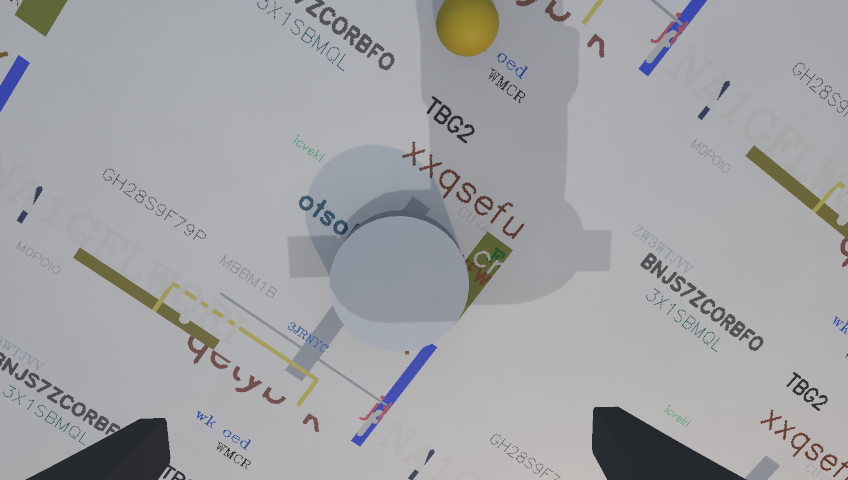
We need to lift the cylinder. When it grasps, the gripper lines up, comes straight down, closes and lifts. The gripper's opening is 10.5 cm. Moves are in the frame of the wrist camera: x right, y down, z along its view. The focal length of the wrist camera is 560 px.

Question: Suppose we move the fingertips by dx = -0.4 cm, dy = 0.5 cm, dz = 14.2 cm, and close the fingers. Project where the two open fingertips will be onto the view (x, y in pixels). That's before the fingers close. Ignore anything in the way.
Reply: [290, 348] and [499, 343]

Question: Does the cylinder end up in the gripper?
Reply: No.

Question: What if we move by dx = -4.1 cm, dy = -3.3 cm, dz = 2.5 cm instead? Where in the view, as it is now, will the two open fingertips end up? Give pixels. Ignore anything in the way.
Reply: [68, 295] and [427, 287]

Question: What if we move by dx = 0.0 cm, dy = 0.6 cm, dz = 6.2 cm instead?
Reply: [247, 395] and [540, 388]

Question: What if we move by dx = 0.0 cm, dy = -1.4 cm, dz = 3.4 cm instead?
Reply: [218, 353] and [559, 345]

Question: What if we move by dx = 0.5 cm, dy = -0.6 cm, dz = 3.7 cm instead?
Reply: [239, 378] and [573, 370]
